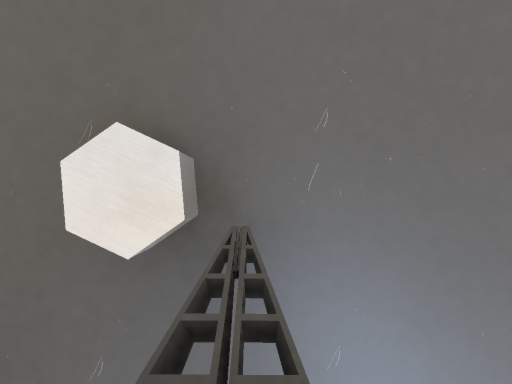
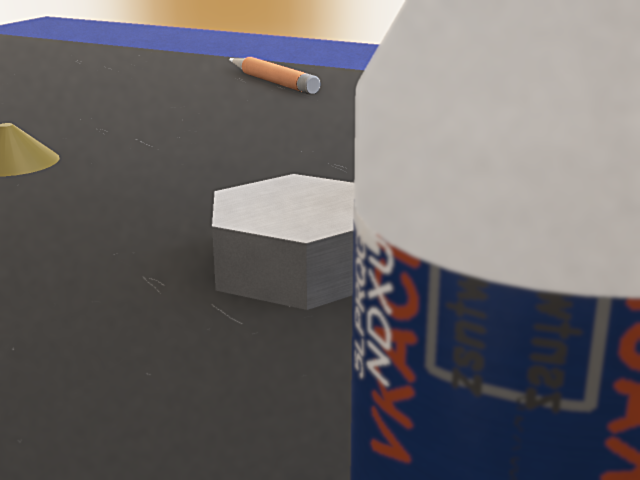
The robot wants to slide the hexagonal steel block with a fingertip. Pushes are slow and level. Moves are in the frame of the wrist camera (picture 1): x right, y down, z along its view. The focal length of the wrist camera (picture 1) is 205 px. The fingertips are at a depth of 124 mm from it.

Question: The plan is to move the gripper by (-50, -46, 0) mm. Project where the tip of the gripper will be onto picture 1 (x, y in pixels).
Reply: (158, 154)

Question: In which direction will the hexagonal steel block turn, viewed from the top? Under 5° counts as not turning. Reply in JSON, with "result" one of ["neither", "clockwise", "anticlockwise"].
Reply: {"result": "anticlockwise"}
